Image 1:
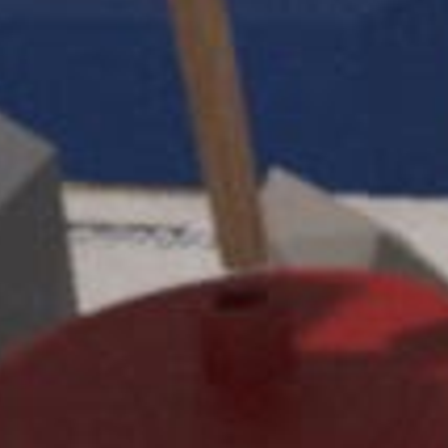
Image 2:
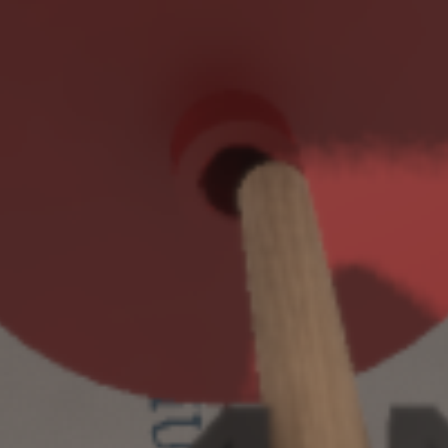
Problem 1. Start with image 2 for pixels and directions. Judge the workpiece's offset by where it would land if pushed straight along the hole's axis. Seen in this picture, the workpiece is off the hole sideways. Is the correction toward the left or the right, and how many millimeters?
Toward the left, 3.4 mm
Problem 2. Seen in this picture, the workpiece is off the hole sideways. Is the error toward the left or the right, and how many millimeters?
Toward the right, 3.4 mm
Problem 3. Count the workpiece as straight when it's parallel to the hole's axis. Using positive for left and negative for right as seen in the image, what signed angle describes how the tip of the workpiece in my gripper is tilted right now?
-2°
